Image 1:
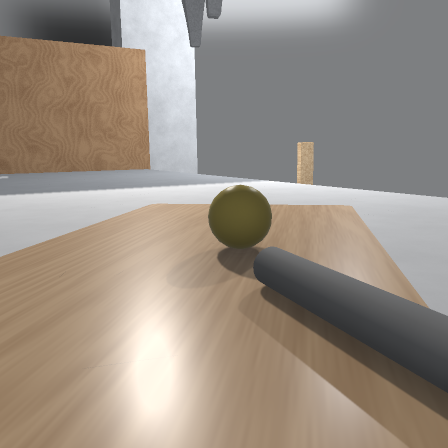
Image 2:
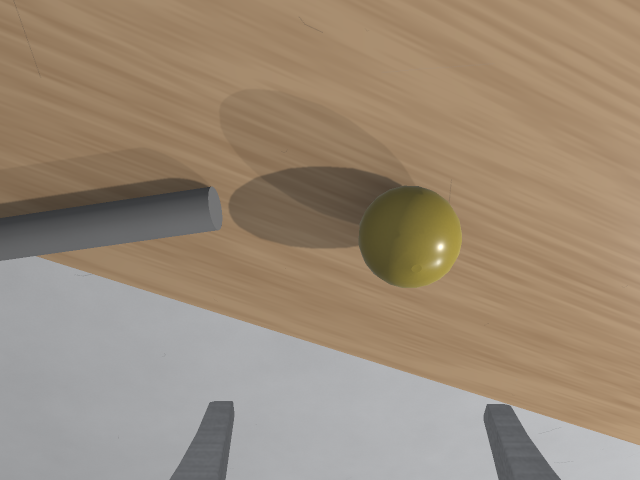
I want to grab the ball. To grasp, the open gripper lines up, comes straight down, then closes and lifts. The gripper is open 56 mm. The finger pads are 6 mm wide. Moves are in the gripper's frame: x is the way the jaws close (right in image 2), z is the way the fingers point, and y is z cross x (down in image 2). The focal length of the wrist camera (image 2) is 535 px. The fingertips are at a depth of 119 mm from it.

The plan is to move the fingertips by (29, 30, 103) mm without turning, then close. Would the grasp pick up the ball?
Yes.

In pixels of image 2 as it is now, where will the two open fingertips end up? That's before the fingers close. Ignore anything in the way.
(343, 247) and (478, 249)

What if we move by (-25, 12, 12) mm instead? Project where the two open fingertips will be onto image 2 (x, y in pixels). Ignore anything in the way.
(145, 397) and (365, 399)

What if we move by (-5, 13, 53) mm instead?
(244, 295) and (420, 297)

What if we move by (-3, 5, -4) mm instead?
(221, 436) and (472, 438)

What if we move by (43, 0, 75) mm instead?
(390, 225) and (555, 227)

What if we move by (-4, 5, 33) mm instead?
(236, 320) and (437, 323)

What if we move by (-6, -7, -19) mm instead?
(185, 468) and (486, 471)
